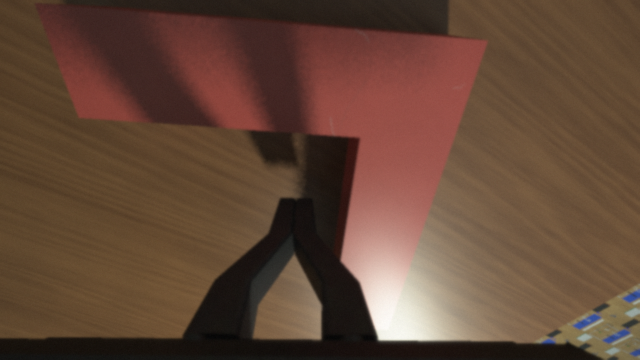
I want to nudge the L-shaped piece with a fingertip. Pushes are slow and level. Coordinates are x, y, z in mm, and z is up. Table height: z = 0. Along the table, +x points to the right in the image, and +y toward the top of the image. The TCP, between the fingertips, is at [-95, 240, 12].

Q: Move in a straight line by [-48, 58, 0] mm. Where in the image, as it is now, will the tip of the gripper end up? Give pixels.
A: [139, 63]

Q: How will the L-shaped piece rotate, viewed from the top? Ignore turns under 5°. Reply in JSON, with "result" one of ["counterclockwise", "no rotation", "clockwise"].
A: {"result": "clockwise"}

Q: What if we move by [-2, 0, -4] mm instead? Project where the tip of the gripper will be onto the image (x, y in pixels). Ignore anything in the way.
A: [293, 205]

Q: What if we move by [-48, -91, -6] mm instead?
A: [225, 322]

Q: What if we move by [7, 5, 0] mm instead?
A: [312, 201]

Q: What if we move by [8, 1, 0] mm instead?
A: [315, 207]
